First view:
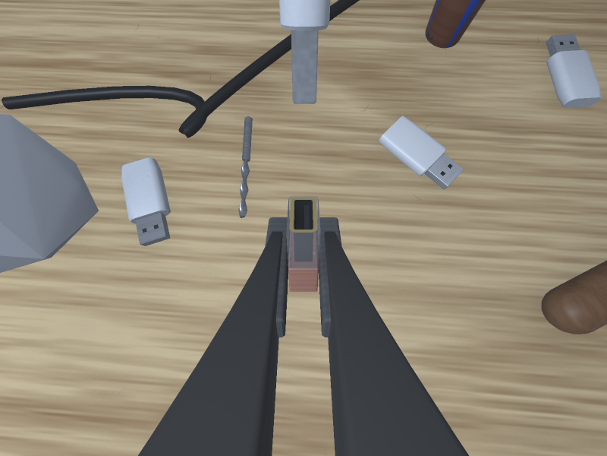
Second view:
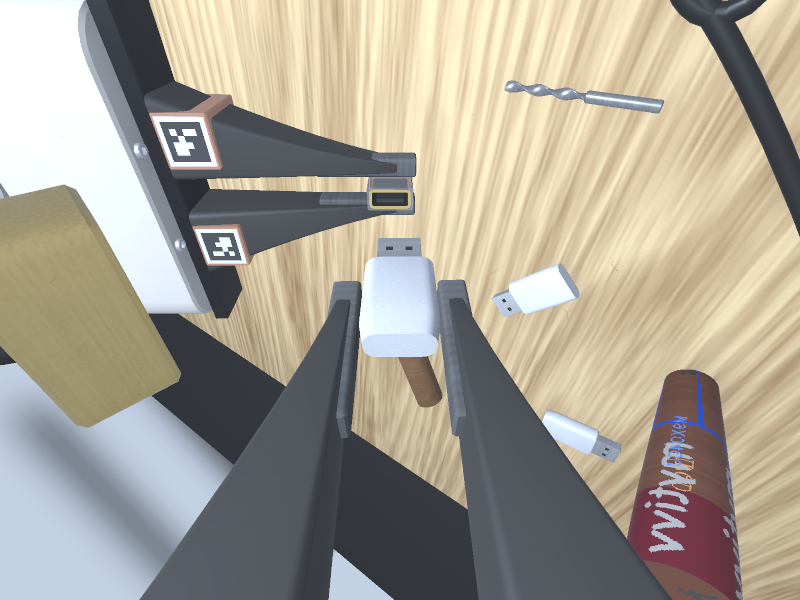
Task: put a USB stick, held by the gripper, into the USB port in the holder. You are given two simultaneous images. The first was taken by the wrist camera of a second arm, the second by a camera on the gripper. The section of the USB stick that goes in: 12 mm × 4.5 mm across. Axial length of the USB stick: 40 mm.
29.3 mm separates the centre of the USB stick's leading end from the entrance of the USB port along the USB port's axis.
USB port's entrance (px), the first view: (303, 213)
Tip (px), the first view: (303, 93)
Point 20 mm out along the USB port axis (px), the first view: (303, 143)
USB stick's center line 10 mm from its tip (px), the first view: (304, 36)
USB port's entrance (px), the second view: (390, 199)
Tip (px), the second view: (399, 244)
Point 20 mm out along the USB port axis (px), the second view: (389, 227)
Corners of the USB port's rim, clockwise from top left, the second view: (371, 192), (408, 192), (407, 206), (372, 206)
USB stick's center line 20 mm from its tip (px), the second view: (399, 286)
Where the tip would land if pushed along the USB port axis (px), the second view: (398, 199)
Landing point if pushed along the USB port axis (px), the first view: (303, 206)
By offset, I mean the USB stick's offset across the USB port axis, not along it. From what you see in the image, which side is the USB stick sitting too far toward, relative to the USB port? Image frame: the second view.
The right
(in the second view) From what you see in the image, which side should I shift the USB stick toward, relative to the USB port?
The left
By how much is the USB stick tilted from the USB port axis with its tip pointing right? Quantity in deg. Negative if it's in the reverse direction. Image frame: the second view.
0.2
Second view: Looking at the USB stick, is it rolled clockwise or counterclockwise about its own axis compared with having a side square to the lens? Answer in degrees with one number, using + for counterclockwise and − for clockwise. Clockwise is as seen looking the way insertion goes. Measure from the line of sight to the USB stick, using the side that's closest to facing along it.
0.2
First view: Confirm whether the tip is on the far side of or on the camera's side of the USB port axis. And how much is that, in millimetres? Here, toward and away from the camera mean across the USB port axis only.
3.0 mm to the far side
